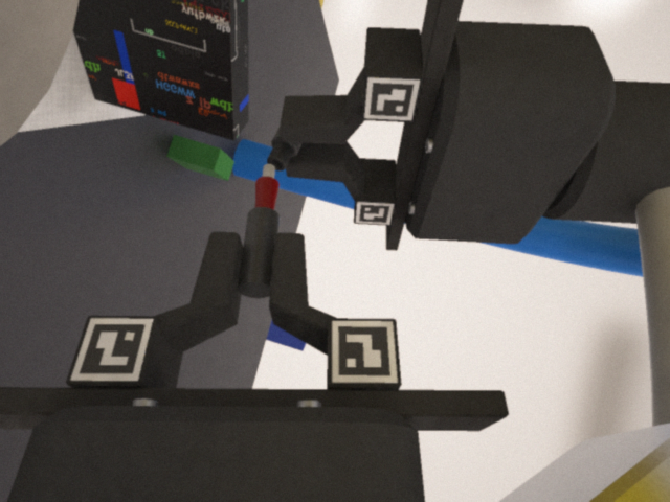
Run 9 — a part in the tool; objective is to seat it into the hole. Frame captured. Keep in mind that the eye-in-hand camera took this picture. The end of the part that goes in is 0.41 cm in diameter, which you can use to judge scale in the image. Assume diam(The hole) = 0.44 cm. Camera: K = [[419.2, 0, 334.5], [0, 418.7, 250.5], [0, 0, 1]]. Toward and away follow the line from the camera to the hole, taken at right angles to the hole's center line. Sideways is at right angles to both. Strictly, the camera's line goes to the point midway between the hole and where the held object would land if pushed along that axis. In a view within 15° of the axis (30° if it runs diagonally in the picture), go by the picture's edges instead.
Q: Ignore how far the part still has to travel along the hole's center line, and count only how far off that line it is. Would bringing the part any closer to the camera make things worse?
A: Yes
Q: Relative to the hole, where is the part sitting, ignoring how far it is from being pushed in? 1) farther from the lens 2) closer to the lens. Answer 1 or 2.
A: 2
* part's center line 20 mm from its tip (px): (264, 213)
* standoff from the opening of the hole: 5.3 mm
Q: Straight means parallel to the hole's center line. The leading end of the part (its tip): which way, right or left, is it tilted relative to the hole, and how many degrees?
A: Left, 15°
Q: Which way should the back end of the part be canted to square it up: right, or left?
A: It should be canted left.
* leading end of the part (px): (269, 167)
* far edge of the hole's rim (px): (274, 168)
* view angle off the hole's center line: 53 degrees
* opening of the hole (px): (275, 164)
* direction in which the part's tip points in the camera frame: [0.00, -0.85, 0.53]
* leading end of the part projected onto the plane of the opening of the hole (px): (274, 157)
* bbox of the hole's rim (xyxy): [270, 160, 281, 169]
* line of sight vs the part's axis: 47 degrees
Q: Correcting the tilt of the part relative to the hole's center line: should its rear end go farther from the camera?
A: yes
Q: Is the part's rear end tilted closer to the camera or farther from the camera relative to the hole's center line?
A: closer
